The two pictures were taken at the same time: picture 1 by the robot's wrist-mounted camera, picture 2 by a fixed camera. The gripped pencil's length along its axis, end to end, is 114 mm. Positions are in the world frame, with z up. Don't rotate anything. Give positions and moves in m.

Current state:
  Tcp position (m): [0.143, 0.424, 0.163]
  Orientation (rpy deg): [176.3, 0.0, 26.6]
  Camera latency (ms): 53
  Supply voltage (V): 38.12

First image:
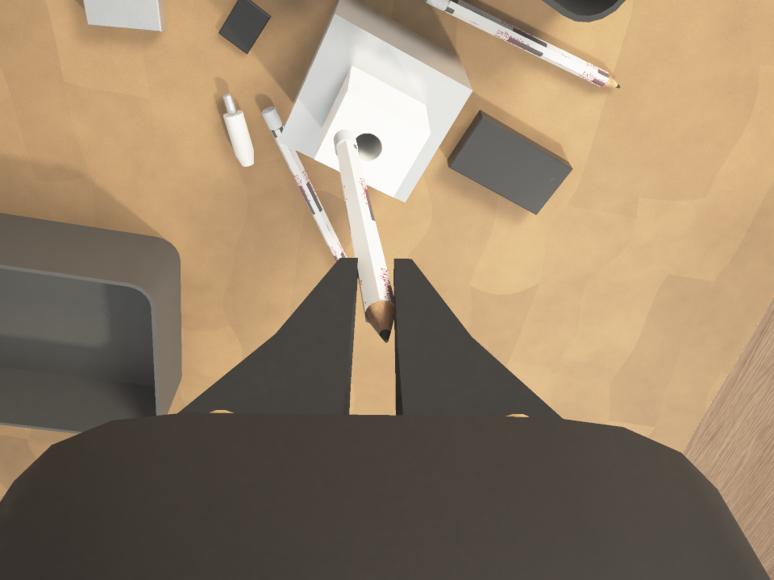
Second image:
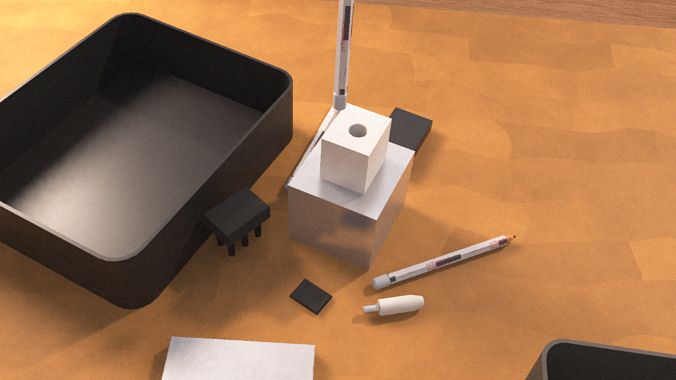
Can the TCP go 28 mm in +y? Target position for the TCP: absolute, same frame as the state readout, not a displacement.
[0.143, 0.452, 0.163]
